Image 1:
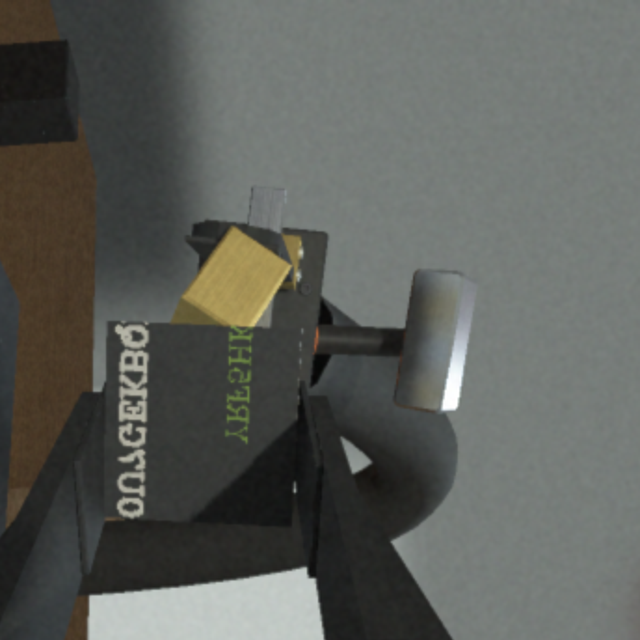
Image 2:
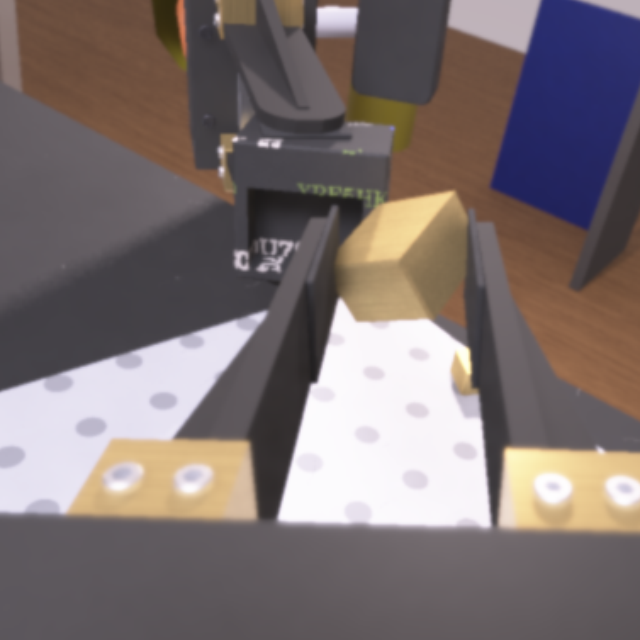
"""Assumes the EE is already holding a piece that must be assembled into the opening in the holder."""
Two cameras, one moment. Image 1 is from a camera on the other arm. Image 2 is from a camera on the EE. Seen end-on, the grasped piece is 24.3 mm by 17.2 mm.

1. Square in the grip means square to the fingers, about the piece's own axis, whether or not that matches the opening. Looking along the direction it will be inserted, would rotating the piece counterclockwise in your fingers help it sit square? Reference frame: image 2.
No
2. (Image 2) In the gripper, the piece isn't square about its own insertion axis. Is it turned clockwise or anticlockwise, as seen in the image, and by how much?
anticlockwise, 30.3°
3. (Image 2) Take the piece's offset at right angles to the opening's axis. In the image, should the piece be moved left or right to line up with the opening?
Left
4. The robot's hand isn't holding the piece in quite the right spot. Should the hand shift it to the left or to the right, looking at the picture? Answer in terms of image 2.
It should shift it to the left.
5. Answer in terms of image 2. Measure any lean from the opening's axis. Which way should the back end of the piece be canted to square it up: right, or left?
It should be canted right.
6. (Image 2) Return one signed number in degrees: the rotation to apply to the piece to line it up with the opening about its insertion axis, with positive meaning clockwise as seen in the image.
30.1
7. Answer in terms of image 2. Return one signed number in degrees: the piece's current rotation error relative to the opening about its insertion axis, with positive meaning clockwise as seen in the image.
-30.1
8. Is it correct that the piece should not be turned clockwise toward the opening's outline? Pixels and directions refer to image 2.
No
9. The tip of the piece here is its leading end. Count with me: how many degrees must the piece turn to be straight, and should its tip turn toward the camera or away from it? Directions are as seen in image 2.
23.0 degrees, away from the camera.
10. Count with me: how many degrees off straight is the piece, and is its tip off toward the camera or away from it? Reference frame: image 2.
23.0 degrees, toward the camera.
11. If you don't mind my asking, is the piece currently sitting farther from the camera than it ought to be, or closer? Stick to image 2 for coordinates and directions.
closer
